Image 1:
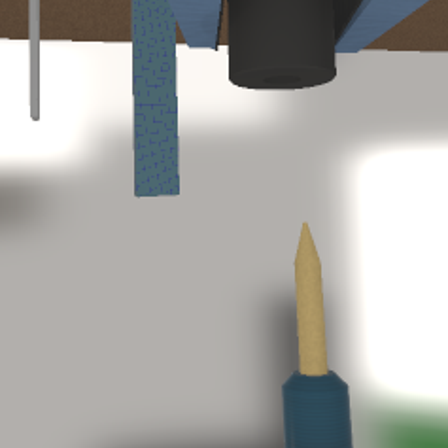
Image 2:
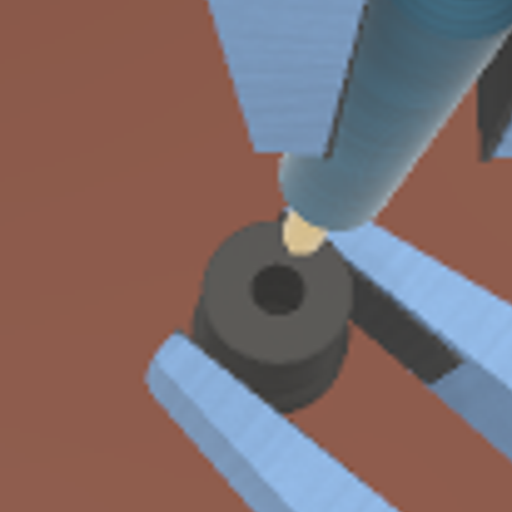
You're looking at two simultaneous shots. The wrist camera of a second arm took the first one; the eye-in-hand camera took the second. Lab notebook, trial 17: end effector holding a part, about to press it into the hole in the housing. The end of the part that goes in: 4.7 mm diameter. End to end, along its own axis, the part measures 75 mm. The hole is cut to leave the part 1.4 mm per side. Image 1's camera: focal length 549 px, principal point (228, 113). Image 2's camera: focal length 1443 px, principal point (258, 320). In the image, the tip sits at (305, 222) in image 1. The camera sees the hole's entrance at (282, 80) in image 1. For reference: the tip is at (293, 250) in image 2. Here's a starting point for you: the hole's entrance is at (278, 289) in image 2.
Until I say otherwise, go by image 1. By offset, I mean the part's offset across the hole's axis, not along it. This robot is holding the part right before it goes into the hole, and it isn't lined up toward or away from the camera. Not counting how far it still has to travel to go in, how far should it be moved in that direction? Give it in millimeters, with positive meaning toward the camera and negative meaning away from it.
-2 mm
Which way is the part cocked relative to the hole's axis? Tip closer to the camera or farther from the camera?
Farther
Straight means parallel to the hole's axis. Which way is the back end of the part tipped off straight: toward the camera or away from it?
The back end is tipped toward the camera.
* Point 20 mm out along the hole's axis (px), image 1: (285, 184)
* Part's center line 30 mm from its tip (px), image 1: (315, 405)
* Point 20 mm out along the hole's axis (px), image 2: (287, 239)
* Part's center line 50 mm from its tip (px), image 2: (385, 90)
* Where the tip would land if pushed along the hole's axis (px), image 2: (279, 317)
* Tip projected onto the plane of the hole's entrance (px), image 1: (299, 77)
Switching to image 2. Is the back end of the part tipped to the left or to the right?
right
